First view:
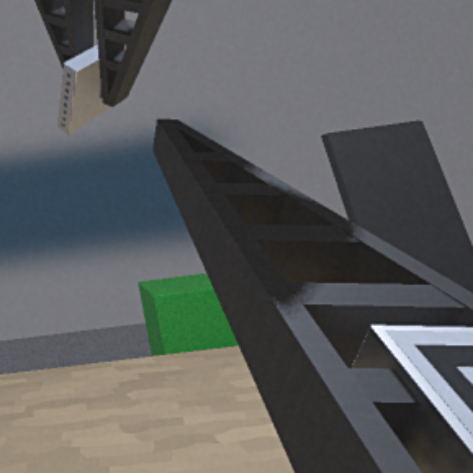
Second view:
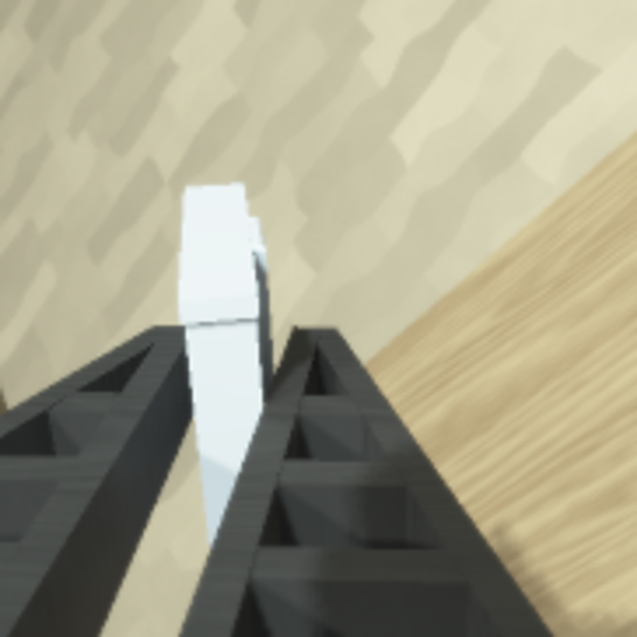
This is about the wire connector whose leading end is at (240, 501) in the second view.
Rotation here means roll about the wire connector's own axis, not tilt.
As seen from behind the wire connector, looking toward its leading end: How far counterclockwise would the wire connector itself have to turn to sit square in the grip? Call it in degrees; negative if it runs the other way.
-13
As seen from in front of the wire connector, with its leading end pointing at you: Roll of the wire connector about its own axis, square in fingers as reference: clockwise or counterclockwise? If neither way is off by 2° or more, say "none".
clockwise
